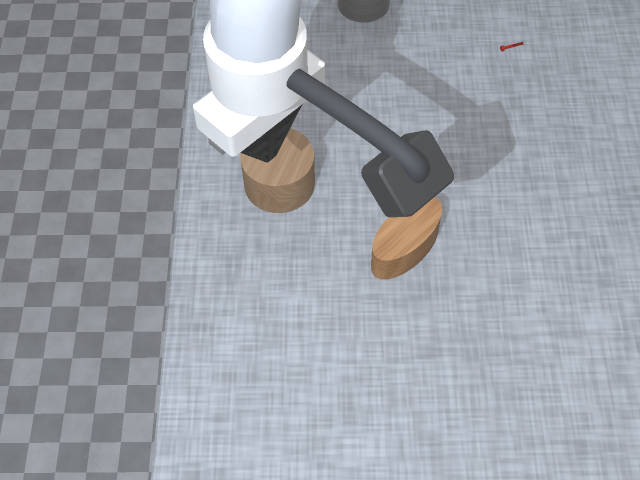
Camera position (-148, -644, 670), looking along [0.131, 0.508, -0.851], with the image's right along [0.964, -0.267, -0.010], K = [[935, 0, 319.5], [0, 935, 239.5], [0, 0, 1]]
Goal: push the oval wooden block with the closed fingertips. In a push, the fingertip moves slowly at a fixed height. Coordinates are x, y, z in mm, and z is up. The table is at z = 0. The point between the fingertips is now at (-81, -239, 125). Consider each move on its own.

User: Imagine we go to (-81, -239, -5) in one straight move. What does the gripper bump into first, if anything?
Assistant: The table

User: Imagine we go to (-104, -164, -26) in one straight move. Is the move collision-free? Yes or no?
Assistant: No

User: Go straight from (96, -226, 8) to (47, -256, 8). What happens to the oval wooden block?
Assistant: It slides along with almost no turn.

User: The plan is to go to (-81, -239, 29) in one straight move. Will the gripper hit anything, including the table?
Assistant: No

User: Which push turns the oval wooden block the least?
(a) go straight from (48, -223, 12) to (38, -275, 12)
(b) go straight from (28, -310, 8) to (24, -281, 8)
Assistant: (b)

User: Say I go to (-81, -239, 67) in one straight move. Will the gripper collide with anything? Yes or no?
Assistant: No
